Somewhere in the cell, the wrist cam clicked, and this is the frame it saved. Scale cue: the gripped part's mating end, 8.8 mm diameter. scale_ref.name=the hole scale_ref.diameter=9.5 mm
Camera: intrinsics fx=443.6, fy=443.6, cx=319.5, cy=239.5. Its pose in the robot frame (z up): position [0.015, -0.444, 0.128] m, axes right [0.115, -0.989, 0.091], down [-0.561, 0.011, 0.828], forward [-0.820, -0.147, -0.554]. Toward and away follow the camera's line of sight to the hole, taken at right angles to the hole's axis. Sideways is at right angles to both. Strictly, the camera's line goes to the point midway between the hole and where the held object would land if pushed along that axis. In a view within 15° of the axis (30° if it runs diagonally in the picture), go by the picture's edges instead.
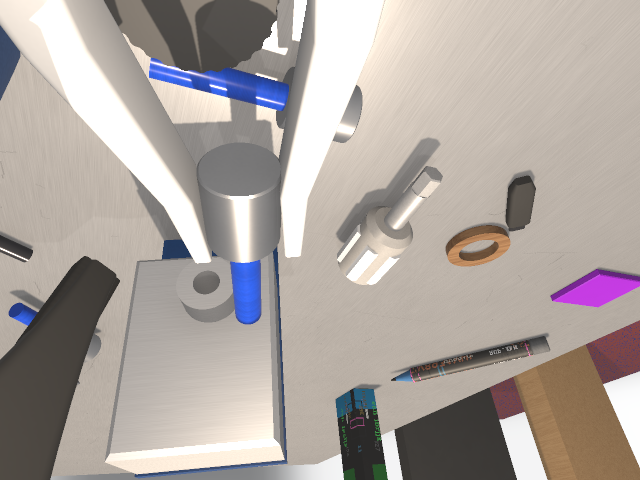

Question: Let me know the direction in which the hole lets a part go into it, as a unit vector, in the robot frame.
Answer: [-1.00, -0.09, 0.00]

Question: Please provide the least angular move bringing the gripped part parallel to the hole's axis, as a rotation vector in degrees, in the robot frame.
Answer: [1, -6, 5]

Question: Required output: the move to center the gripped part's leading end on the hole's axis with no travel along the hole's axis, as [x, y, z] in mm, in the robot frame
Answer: [-1.4, 14.8, -13.4]

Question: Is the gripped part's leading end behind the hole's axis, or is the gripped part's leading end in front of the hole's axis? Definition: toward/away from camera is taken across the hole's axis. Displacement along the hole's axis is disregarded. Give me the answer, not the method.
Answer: in front

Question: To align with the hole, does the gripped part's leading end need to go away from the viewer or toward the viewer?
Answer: away

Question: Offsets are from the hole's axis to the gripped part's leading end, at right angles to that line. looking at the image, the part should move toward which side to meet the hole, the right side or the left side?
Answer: the left side

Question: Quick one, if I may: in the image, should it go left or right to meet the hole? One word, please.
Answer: left

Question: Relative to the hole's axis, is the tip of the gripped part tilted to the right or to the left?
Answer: left

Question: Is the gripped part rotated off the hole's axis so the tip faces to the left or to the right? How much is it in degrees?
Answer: left, 6.1°

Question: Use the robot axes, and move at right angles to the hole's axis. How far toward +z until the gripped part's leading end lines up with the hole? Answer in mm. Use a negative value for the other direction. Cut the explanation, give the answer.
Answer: -13.4

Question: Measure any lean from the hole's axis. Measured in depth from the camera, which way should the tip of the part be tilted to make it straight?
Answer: Away from the camera

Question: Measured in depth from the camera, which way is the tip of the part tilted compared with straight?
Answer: Toward the camera

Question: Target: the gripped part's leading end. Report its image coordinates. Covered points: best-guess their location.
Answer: (248, 313)

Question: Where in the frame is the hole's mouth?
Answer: (206, 282)

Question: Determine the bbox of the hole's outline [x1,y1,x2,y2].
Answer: [192, 270, 219, 294]

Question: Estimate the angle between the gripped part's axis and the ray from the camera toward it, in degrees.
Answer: 30.8°

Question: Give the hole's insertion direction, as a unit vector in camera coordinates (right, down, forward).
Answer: [-0.02, 0.56, 0.83]

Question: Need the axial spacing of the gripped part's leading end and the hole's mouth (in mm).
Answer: 0.7 mm

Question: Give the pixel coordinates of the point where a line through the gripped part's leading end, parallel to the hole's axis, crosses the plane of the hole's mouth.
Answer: (248, 314)
